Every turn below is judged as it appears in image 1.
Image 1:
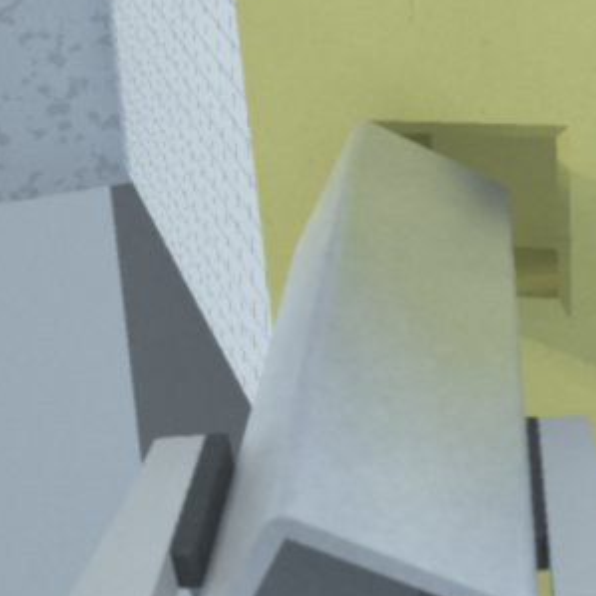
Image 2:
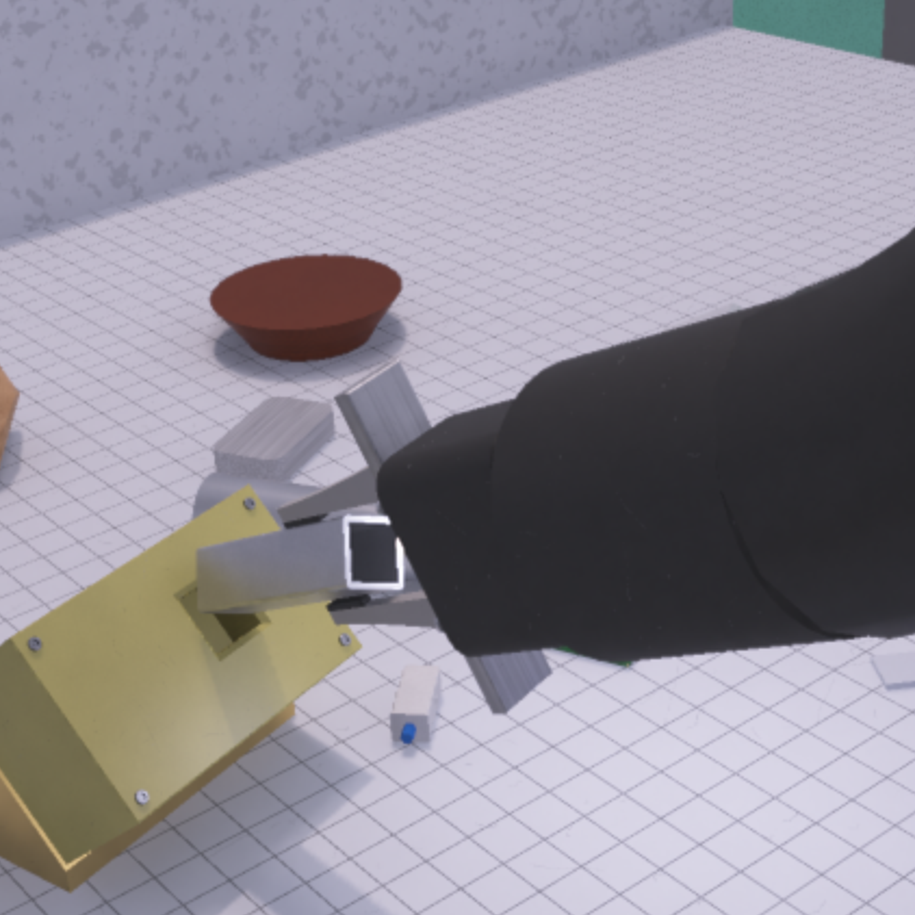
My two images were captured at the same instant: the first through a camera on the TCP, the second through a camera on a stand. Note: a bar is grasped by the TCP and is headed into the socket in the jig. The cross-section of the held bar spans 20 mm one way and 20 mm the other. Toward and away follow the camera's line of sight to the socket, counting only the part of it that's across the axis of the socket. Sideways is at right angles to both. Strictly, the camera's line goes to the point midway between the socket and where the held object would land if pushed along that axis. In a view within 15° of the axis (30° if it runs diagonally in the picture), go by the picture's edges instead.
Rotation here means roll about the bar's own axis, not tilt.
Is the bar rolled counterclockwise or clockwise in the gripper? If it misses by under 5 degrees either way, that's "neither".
Clockwise
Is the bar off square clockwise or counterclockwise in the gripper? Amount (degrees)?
Clockwise, 30 degrees
